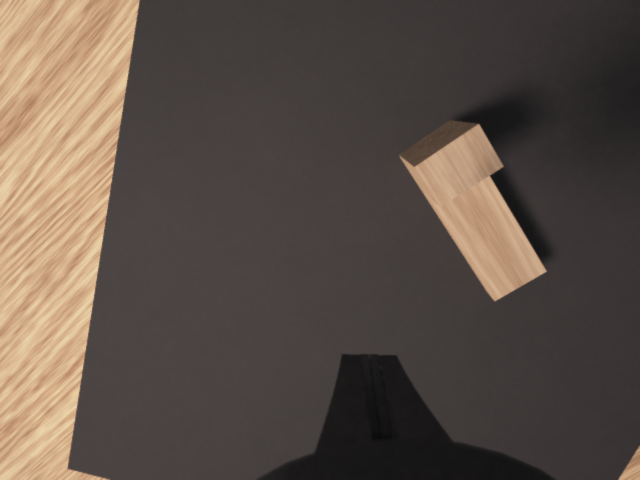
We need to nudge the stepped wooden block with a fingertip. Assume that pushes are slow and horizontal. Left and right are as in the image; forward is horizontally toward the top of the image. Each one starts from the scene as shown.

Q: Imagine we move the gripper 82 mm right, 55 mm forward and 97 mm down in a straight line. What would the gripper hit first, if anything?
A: Nothing

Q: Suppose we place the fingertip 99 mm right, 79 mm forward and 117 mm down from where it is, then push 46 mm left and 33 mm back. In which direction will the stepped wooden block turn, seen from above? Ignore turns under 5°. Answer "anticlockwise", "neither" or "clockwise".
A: anticlockwise

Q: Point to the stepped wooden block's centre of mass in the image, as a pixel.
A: [465, 196]
